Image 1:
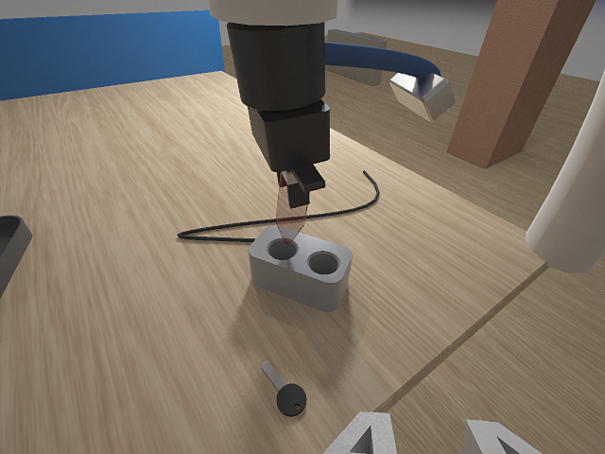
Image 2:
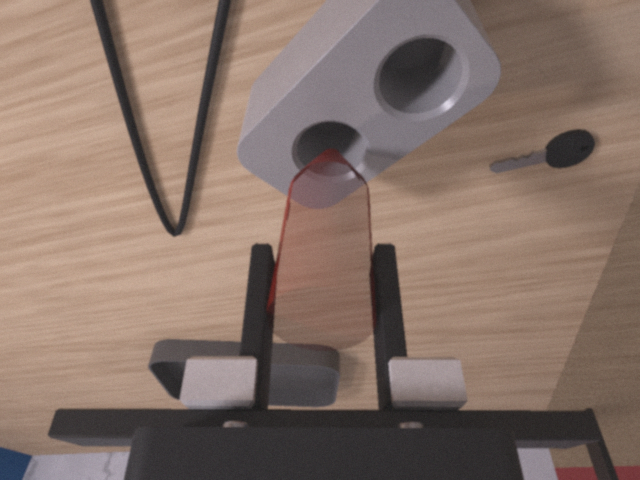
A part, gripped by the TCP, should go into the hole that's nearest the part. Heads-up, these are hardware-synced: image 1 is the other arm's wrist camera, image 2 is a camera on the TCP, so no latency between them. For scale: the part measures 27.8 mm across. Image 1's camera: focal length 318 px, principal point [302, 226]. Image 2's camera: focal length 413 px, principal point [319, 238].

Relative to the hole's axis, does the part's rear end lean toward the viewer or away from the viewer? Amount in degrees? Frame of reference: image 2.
toward, 7°
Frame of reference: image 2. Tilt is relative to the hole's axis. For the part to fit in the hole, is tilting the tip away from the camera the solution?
No
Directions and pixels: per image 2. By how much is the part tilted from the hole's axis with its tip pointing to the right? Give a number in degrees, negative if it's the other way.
+2
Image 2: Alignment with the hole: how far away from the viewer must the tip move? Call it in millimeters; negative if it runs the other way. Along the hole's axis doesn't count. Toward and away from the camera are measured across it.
+5
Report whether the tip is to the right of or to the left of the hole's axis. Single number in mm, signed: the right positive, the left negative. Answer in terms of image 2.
0
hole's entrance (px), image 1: [282, 248]
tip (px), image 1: [287, 242]
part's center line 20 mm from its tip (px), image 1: [289, 225]
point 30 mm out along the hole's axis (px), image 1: [281, 225]
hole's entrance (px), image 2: [331, 153]
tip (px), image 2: [331, 156]
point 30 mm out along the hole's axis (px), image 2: [330, 207]
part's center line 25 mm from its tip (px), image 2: [328, 196]
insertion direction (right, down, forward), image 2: [0.03, -0.78, 0.63]
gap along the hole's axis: 8 mm
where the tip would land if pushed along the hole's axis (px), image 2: [331, 143]
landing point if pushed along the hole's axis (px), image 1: [287, 247]
